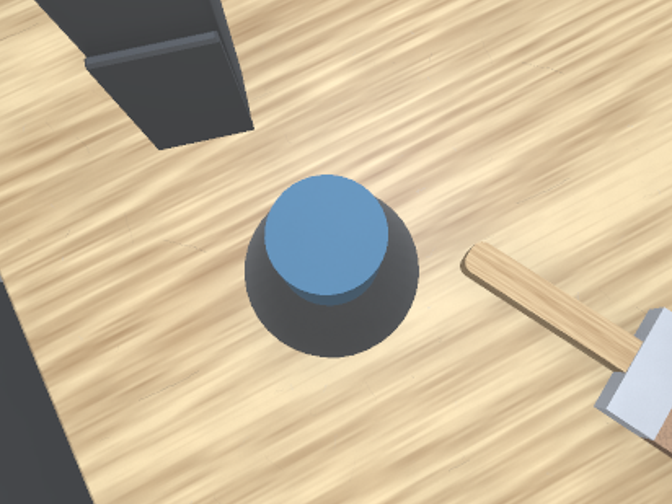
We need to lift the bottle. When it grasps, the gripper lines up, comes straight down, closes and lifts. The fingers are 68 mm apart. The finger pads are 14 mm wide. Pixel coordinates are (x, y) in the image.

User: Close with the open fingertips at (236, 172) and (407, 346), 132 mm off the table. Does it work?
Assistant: Yes
